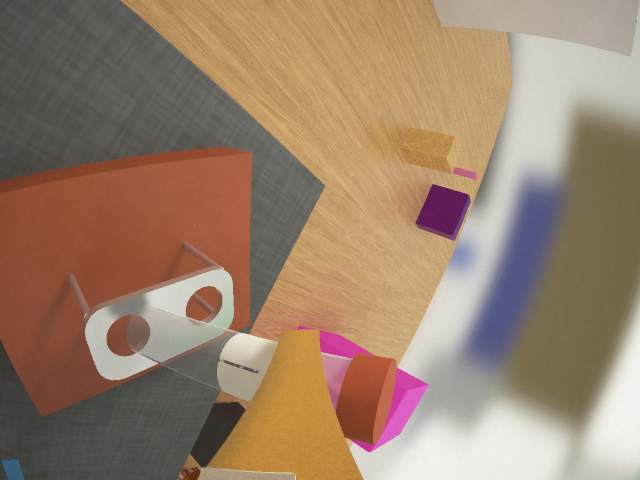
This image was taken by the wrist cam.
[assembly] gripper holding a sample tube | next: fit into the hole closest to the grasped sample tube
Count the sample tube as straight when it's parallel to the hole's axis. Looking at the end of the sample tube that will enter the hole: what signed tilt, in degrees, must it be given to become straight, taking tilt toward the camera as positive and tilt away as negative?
4°
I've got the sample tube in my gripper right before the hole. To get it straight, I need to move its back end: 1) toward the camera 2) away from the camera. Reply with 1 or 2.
2
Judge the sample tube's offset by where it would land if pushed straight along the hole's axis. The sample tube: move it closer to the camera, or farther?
Farther
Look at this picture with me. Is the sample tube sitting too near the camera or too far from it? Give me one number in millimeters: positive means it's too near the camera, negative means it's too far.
+8.1 mm
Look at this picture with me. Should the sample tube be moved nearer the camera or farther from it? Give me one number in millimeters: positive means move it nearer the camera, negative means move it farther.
-8.1 mm
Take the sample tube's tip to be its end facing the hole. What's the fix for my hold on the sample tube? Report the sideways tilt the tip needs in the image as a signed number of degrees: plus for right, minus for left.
20°
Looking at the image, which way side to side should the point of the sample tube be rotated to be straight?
Right
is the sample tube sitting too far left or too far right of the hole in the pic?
too far right
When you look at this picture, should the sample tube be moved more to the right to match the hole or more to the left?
left
